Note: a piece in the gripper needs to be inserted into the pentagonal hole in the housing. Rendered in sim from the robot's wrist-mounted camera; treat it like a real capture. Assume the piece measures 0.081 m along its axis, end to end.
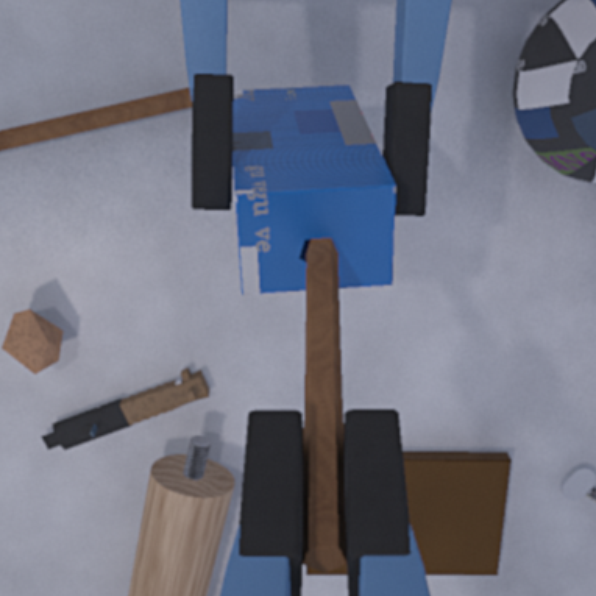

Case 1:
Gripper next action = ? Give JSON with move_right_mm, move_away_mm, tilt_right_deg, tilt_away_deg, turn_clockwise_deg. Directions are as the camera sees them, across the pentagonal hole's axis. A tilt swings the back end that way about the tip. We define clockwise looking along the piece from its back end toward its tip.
{"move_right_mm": -1.4, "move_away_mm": 0.7, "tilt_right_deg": 7, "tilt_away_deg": -7, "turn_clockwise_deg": 3}
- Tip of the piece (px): [322, 249]
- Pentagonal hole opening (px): [316, 252]
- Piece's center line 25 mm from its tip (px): [322, 322]
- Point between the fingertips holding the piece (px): [323, 434]
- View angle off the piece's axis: 34 deg
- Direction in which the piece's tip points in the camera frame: [0.00, -0.65, 0.76]
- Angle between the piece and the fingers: 0 deg

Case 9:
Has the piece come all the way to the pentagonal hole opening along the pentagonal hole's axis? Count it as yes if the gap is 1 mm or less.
Yes
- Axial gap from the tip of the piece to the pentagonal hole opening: 0.7 mm
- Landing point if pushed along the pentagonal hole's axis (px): [321, 247]
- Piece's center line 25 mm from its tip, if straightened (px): [335, 306]
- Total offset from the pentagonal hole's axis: 1.6 mm
